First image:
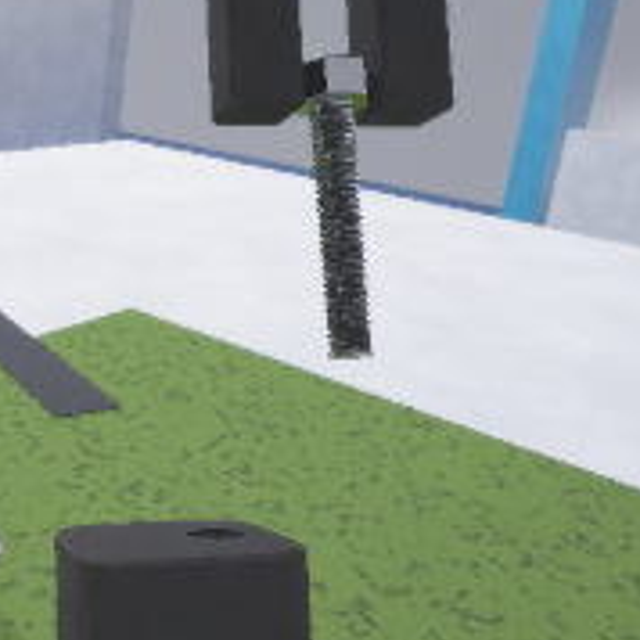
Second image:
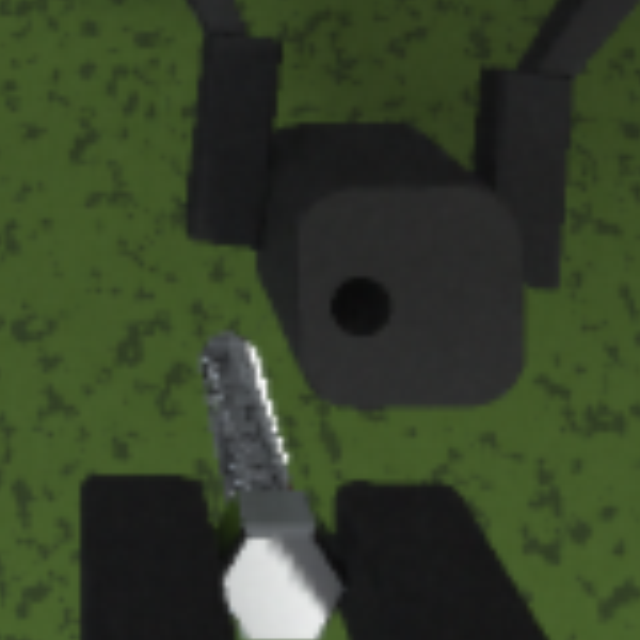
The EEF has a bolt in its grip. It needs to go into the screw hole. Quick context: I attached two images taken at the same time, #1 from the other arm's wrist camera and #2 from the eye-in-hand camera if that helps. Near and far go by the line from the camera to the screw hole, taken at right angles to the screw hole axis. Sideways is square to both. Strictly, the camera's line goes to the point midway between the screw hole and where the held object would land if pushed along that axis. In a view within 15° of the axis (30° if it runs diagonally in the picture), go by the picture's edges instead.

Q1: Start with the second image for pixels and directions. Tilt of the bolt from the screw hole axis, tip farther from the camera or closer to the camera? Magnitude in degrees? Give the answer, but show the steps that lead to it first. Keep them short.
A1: Tip at [227, 358]
30 mm back along its center line: [264, 518]
If it were straight, that would be at [268, 492]
The difference has a component of 22.3 px farther from the camera
At about 12.21 px/mm, that's 22.3 / 12.21 = 1.8 mm
Its back end leans asin(1.8 / 30) = 3° that way, so its tip points closer to the camera
Answer: Closer, 3 degrees
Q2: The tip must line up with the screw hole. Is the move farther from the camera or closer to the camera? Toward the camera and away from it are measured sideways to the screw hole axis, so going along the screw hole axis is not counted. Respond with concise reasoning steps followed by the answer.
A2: The second image: tip at [227, 358], screw hole at [361, 306]
The first image: tip at [351, 357], screw hole at [215, 533]
Let g be the gap along the axis, d the offset away from the second image's camera, and s the offset to the right in the second image
s ≈ -16.0 mm
In the second image it looks -2.5 mm out along the axis: 0.36 g + 0.92 d + 0.11 s = -2.5
In the first image it looks 21.8 mm out along the axis: 0.99 g + 0.12 d - 0.11 s = 21.8
Solving: g = 21.4 mm, d = -9.2 mm
Answer: Farther
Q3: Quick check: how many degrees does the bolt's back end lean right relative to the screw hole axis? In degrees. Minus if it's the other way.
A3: -2
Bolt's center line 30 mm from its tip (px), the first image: [333, 134]
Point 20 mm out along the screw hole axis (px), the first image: [209, 371]
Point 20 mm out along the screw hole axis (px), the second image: [401, 370]
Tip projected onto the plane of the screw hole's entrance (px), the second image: [206, 292]
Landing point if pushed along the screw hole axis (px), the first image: [361, 529]
